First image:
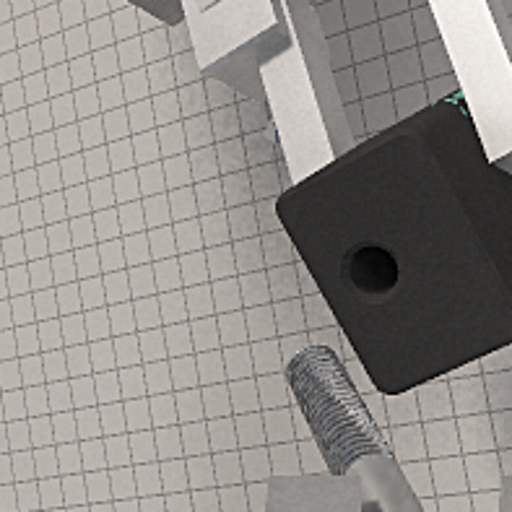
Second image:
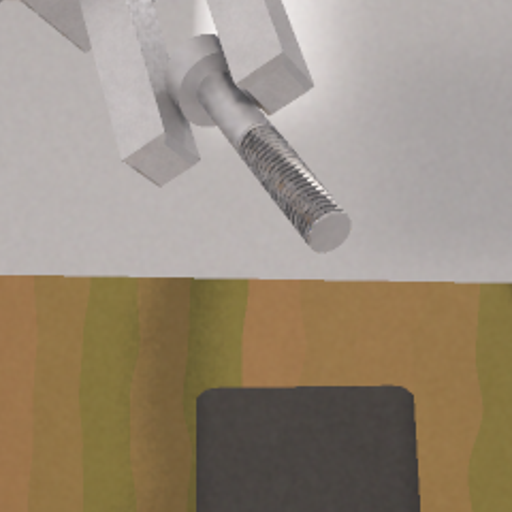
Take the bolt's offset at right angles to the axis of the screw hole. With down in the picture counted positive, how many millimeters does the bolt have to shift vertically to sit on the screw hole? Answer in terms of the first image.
-4.6 mm
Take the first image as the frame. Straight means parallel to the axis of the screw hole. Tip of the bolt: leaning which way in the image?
Left
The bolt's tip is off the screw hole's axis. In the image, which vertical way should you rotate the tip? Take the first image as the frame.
Down
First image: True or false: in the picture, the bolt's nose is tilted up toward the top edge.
True
